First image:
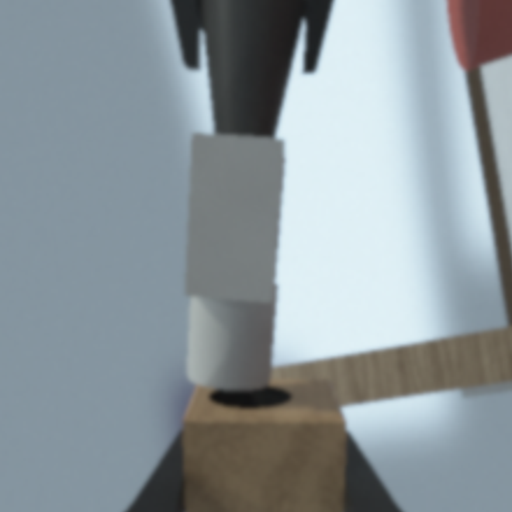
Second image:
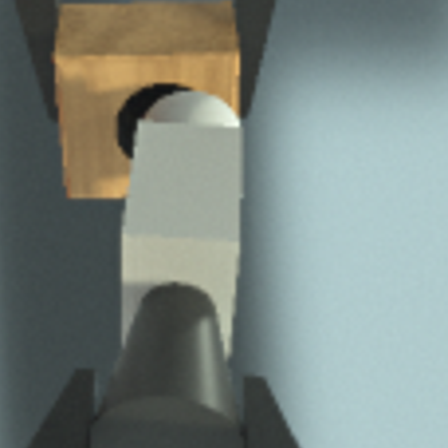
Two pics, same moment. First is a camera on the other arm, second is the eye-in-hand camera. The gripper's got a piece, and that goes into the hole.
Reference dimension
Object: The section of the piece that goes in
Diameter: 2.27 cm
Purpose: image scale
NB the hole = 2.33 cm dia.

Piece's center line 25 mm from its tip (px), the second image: (185, 200)
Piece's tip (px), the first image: (229, 380)
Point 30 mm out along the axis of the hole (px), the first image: (250, 286)
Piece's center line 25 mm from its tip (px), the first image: (235, 286)
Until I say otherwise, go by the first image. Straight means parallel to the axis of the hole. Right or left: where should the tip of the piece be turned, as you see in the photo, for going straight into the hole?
right
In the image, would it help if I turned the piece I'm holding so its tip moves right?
Yes
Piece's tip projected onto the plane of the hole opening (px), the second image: (190, 122)
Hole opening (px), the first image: (250, 396)
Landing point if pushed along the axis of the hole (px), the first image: (229, 397)
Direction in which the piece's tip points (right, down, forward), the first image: [-0.07, 0.97, 0.25]
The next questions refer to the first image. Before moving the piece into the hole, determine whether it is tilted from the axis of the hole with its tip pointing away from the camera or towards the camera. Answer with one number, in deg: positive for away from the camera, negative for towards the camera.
-3
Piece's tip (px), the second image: (191, 133)
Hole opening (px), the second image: (165, 129)
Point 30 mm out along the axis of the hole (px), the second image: (167, 202)
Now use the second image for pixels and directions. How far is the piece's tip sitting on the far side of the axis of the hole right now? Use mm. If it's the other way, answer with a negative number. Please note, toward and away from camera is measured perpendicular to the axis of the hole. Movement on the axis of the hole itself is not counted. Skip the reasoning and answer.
-1.4
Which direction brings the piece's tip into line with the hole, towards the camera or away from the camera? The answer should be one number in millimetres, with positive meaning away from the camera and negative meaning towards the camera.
1.4
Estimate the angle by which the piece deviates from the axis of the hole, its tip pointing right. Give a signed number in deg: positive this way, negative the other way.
4
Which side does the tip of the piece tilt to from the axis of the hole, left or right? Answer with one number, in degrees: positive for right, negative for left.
4
